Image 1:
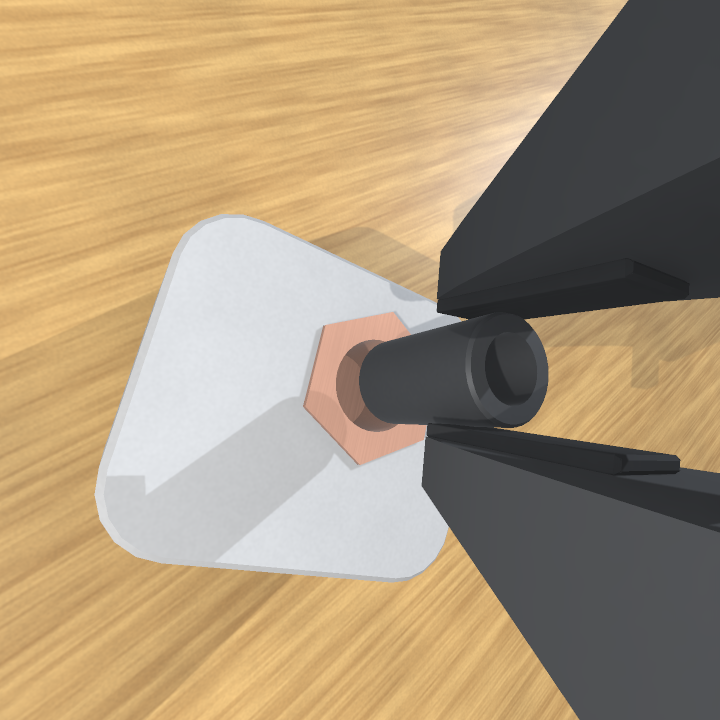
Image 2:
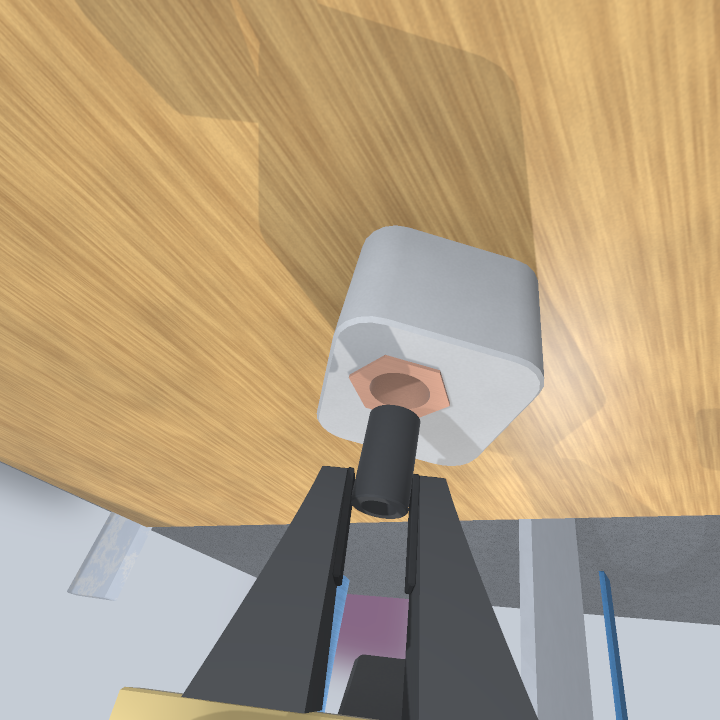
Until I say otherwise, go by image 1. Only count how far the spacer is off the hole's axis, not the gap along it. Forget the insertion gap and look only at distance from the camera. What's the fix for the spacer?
Move it away from the camera.

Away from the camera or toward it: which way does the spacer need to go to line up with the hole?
away

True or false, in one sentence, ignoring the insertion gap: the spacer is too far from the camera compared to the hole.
False, it is not too far from the camera.
